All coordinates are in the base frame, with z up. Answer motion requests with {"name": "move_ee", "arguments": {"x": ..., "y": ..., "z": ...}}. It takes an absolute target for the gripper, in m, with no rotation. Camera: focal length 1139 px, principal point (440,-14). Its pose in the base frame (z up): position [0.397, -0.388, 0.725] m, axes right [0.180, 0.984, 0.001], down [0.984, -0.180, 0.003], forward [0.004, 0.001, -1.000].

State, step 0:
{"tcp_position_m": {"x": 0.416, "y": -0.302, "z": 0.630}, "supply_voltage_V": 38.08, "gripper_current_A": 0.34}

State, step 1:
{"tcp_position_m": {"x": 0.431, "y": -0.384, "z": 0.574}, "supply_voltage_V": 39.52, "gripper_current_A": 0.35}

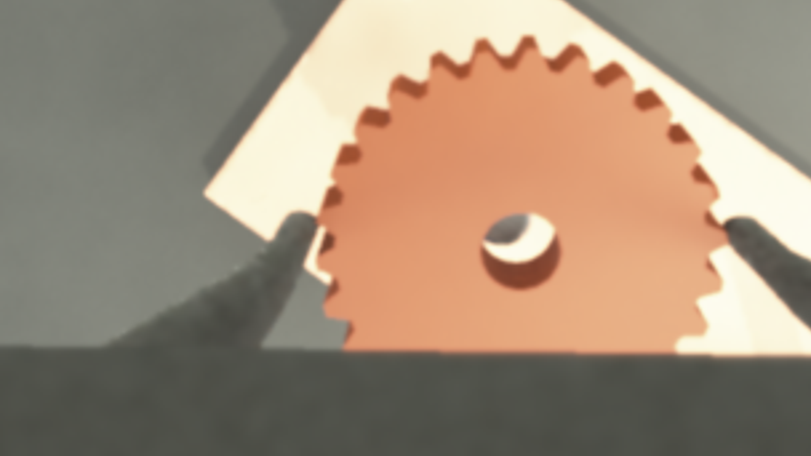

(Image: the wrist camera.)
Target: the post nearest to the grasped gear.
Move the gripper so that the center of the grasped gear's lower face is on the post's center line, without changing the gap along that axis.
{"name": "move_ee", "arguments": {"x": 0.430, "y": -0.386, "z": 0.574}}

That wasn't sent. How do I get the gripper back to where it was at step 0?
{"name": "move_ee", "arguments": {"x": 0.416, "y": -0.302, "z": 0.630}}

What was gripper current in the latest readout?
0.35 A

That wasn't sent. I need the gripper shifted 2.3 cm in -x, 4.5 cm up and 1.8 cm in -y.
{"name": "move_ee", "arguments": {"x": 0.408, "y": -0.402, "z": 0.619}}
